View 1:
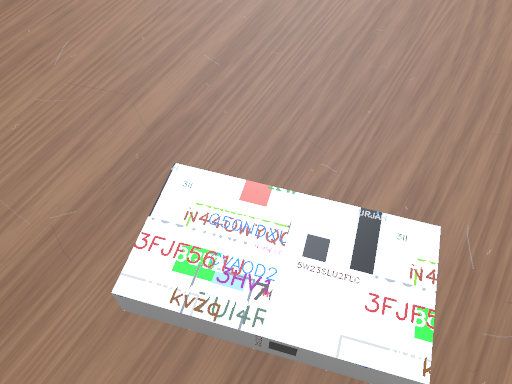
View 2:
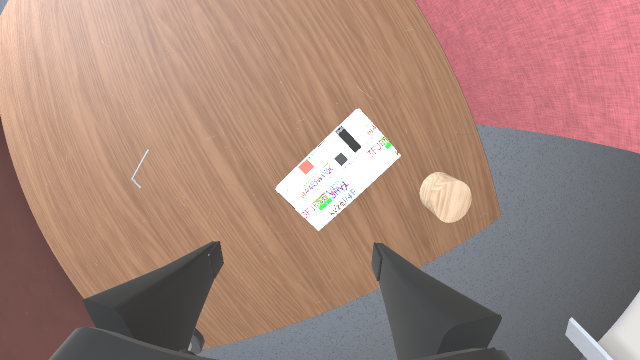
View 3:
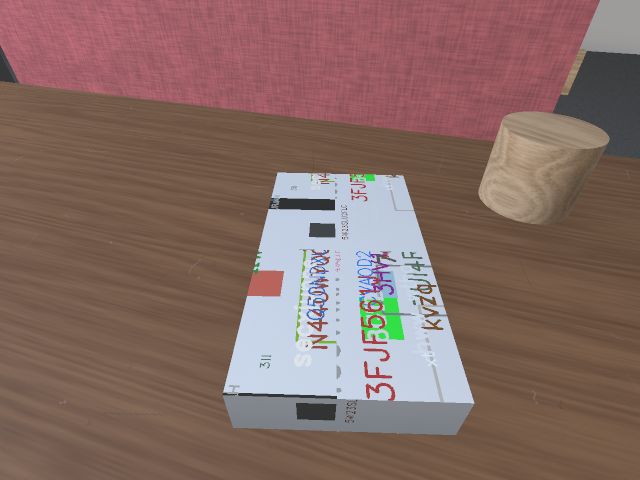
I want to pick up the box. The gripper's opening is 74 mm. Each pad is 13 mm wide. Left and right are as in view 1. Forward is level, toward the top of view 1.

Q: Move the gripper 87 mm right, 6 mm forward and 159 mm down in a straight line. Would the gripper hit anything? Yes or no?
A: No
